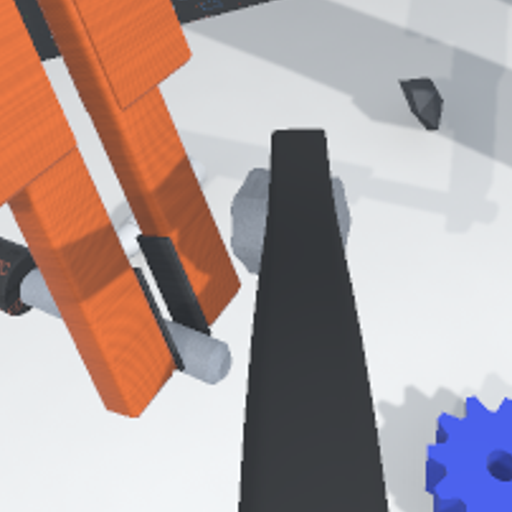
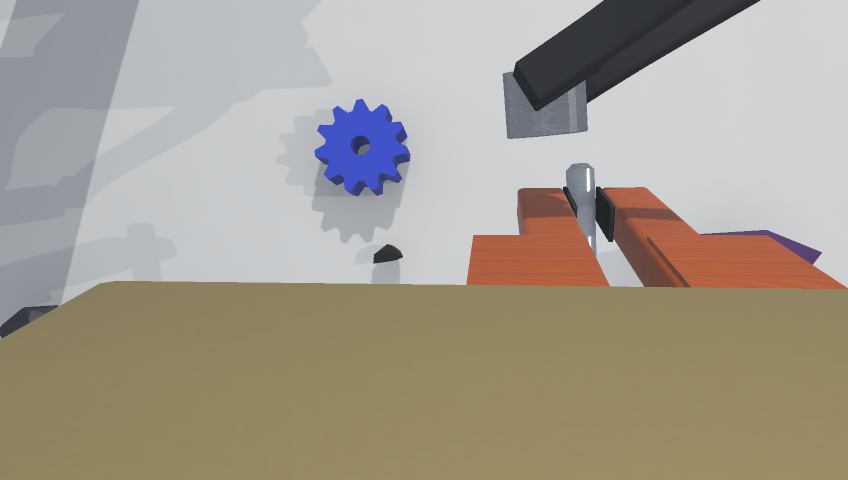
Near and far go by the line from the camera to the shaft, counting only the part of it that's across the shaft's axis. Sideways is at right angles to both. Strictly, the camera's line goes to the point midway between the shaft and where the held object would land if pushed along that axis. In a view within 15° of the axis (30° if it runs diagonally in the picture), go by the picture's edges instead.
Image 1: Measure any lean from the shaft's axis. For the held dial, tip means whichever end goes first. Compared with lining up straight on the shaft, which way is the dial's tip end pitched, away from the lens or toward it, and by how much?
Away from the lens, 5°
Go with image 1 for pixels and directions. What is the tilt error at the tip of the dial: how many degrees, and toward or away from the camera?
5° away from the camera
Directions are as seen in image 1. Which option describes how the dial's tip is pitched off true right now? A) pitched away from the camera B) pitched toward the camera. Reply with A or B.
A
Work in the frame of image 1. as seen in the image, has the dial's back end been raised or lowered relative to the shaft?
it's been raised.
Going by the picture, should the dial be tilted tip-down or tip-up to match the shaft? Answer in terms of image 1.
tip-up
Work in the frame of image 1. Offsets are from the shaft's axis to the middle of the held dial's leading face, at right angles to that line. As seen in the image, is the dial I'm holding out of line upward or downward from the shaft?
upward
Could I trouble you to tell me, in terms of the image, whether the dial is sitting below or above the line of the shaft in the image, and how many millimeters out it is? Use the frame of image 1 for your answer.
Above, 28 mm
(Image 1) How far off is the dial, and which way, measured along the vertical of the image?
28 mm toward the top
